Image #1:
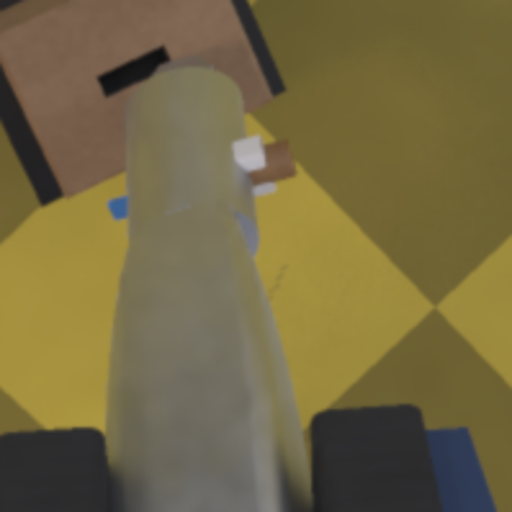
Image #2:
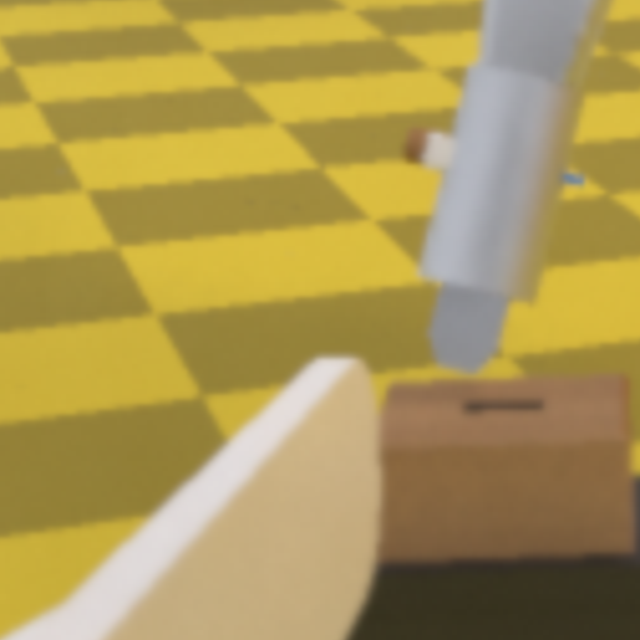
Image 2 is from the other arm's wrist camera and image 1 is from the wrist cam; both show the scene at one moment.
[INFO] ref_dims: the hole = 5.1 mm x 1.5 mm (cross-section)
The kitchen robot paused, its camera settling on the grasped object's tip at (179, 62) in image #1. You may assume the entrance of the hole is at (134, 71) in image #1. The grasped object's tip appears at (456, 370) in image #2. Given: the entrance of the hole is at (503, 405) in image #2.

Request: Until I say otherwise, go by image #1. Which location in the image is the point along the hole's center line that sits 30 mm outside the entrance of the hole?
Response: (218, 186)
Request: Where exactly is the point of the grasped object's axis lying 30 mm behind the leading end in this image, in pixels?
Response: (203, 375)
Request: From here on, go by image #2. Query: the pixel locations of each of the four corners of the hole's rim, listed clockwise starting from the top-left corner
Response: (465, 403), (543, 400), (542, 408), (463, 411)
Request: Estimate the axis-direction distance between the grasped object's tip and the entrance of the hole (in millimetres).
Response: 2.5 mm
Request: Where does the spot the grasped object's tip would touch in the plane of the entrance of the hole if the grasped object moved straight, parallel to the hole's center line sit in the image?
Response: (458, 406)
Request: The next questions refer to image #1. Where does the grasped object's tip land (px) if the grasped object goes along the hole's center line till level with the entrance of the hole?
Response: (173, 55)
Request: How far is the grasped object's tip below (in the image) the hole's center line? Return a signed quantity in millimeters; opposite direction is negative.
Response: -1.0
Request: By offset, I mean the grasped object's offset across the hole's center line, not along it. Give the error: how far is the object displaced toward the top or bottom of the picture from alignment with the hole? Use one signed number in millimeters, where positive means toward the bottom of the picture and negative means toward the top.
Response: -1.0 mm
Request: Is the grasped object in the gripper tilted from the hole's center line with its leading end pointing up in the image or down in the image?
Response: Up
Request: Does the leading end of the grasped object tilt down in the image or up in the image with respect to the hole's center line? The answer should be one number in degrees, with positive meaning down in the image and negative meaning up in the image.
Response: -23
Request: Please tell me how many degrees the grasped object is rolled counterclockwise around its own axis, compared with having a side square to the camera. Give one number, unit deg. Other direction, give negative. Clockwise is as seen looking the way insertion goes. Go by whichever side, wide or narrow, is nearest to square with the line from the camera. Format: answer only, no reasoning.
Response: 14
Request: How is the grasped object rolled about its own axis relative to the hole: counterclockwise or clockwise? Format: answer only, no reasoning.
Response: Clockwise
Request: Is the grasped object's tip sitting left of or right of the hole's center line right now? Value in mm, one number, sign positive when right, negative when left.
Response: 2.7
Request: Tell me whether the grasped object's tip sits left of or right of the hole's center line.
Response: Right
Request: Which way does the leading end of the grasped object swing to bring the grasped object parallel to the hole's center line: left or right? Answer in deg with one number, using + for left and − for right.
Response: 7
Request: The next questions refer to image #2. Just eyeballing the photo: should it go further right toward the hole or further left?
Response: It should go further right.
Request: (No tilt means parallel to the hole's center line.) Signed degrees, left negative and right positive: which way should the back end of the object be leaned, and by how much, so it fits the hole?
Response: -17°
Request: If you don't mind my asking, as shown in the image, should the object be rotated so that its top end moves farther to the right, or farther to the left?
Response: Its top end should move 17° farther to the left.
